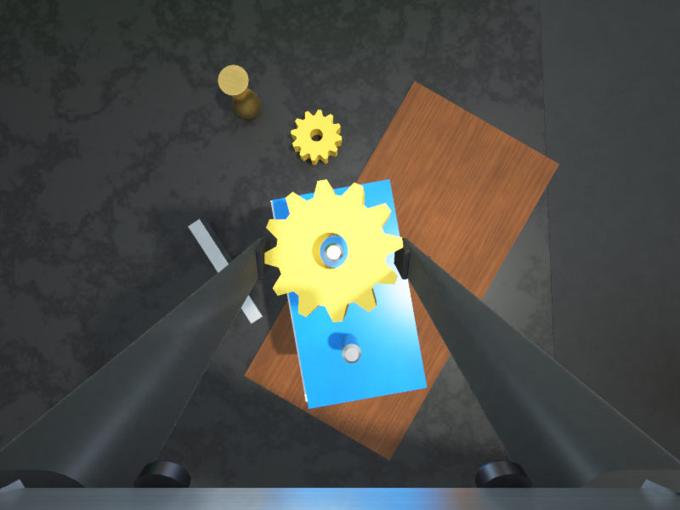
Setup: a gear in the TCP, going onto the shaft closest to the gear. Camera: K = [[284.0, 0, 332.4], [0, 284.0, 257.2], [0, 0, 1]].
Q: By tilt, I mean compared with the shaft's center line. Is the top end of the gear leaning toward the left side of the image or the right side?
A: Left side
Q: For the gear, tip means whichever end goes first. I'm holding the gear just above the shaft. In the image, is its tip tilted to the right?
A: Yes
